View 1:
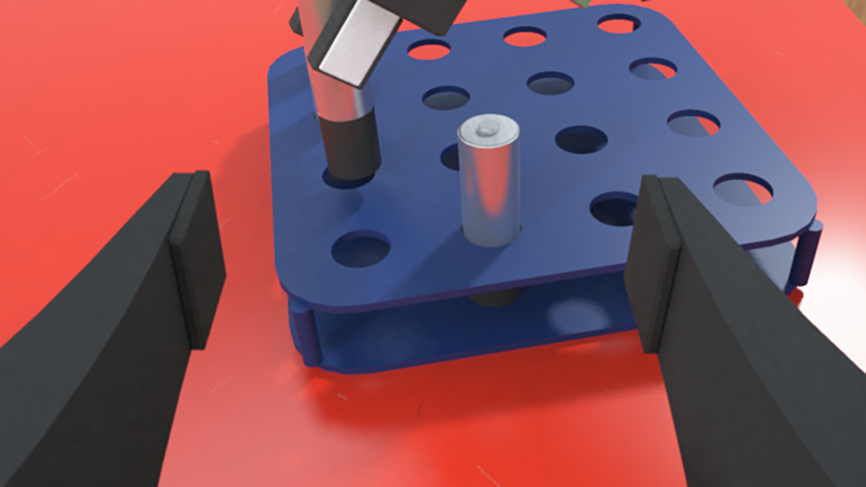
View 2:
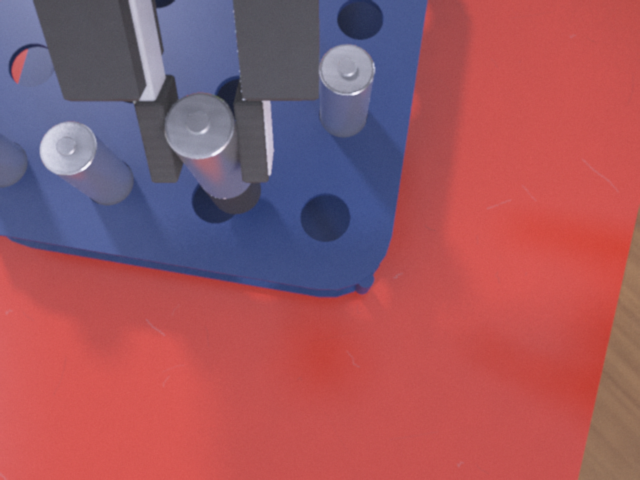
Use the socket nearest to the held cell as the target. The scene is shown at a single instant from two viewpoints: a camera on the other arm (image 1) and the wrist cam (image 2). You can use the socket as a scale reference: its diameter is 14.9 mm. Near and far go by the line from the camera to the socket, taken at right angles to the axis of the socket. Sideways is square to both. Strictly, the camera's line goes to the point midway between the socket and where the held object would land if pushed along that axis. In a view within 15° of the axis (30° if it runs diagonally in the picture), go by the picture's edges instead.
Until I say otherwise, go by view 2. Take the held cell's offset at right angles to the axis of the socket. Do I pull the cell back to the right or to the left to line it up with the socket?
left
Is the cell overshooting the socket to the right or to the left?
right
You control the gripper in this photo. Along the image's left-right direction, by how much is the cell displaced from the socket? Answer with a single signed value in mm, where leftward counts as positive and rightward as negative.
-6 mm
